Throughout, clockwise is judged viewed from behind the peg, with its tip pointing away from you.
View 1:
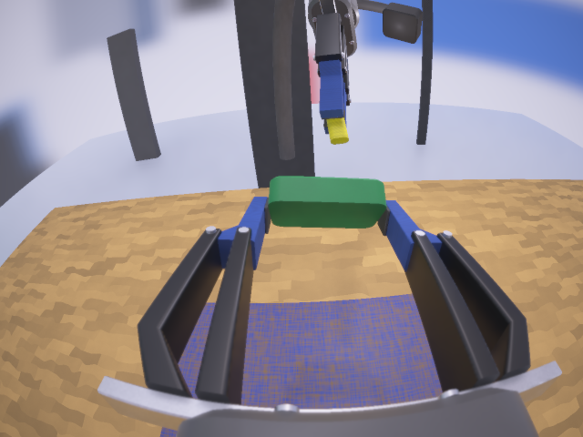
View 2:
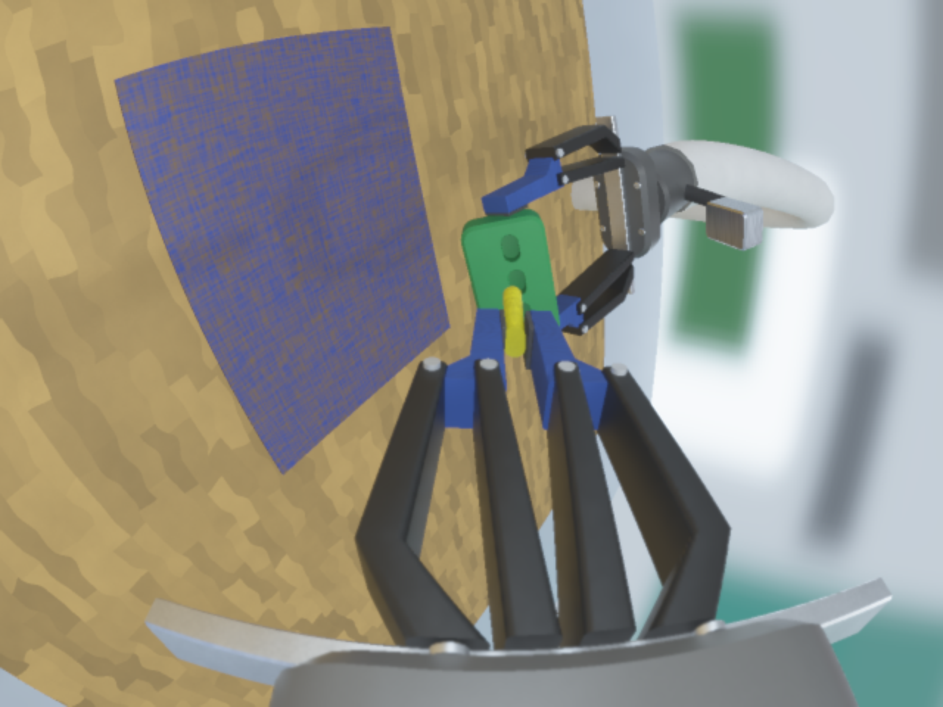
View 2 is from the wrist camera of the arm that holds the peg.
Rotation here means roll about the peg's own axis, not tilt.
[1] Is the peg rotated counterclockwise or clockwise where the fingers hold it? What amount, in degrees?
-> 5 degrees counterclockwise

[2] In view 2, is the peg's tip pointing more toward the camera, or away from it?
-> Away

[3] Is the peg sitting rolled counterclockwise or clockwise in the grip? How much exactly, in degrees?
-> 5 degrees counterclockwise
